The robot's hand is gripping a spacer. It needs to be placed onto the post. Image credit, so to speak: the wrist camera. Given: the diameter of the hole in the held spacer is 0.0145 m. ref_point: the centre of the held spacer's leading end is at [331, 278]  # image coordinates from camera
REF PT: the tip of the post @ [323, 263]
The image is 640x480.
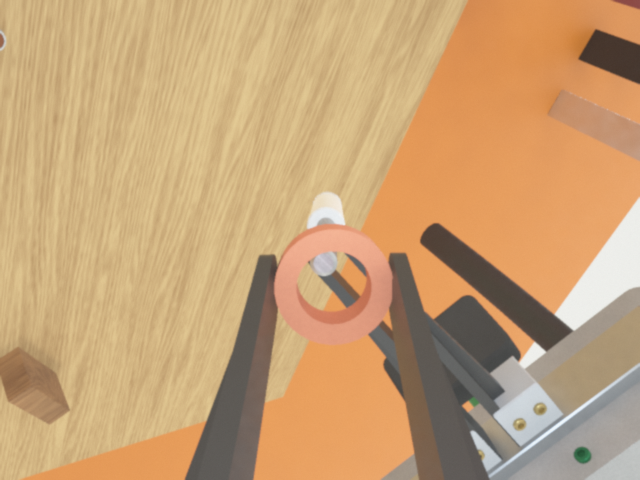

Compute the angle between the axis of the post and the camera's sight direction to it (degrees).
13 degrees

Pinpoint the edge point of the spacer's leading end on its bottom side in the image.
[331, 330]

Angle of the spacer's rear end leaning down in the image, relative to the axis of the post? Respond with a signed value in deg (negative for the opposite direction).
0

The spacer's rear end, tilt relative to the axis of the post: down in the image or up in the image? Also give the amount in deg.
0 degrees

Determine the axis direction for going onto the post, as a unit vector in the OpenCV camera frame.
[0.02, -0.17, 0.98]

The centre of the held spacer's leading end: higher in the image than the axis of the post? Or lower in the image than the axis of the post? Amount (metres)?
0.000 m

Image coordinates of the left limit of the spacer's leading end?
[276, 278]

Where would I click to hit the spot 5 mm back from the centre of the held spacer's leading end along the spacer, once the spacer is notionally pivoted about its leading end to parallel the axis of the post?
[331, 284]

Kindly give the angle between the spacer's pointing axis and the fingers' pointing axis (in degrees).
18 degrees

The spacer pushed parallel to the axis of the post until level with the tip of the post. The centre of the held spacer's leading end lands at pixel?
[331, 263]

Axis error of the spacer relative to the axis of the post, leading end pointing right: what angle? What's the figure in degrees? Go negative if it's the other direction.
-3

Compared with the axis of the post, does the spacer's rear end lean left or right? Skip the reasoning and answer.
right

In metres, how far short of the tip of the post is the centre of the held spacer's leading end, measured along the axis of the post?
Unclear from nearly end-on: about 0.009 to 0.023 m. A side view would help.
